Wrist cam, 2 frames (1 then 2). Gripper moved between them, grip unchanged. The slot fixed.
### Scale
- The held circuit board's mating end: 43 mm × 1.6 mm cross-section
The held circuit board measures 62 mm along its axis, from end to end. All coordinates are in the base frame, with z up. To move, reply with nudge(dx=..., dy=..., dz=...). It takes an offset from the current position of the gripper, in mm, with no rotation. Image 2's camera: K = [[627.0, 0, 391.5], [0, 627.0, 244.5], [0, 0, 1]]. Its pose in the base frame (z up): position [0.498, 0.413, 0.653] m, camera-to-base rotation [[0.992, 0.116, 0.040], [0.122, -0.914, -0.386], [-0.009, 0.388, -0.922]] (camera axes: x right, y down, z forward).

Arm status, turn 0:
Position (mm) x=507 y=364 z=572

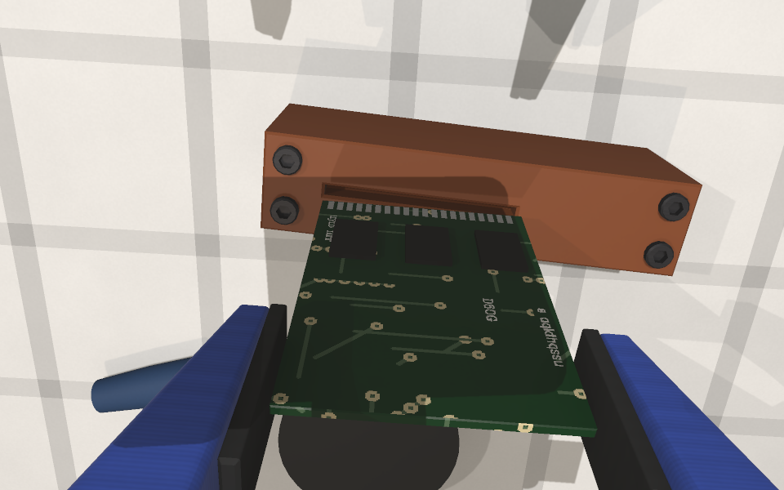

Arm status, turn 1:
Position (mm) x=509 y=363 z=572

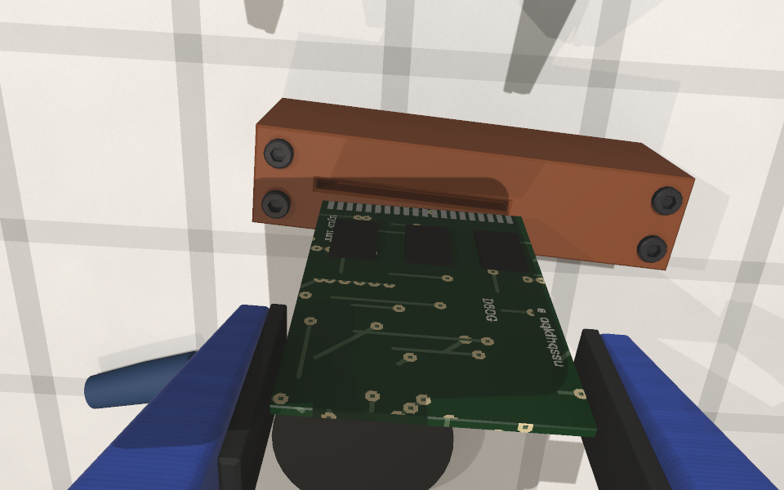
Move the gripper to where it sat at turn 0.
nudge(dx=-2, dy=1, dz=0)
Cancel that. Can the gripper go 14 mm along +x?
nudge(dx=14, dy=0, dz=0)
